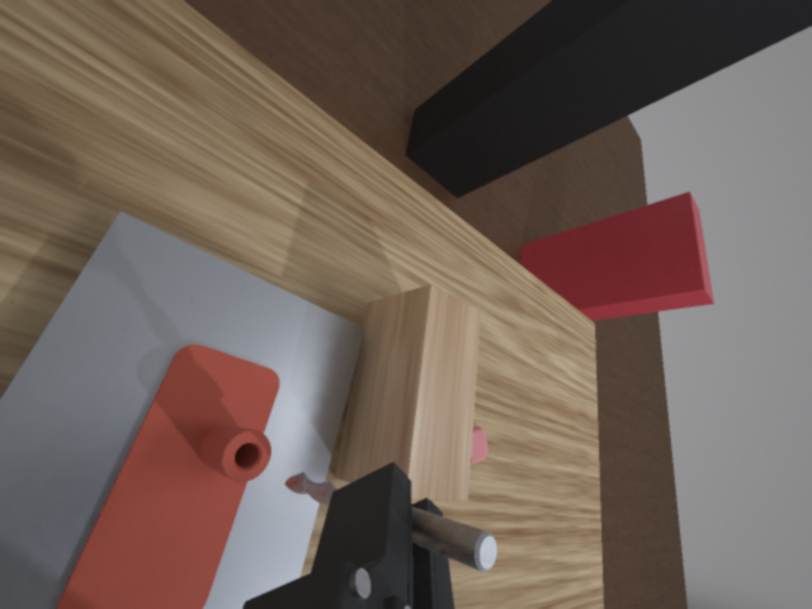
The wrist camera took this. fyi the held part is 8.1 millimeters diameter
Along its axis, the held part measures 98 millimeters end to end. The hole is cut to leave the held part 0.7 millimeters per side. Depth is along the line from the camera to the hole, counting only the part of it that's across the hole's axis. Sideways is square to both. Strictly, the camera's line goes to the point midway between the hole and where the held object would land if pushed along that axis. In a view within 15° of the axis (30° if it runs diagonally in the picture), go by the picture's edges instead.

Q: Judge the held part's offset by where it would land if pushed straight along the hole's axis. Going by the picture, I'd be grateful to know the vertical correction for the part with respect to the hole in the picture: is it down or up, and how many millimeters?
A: Up, 2.7 mm
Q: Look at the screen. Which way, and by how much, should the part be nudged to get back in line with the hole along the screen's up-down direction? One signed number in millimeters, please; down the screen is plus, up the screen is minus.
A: -2.7 mm
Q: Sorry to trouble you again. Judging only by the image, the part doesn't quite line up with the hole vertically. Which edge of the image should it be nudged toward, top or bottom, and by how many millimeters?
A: Top, 2.7 mm
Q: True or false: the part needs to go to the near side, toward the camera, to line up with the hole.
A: True
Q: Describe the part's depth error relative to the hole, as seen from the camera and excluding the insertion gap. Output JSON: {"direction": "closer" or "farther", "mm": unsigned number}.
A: {"direction": "farther", "mm": 22.3}
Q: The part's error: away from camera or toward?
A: Away from the camera.
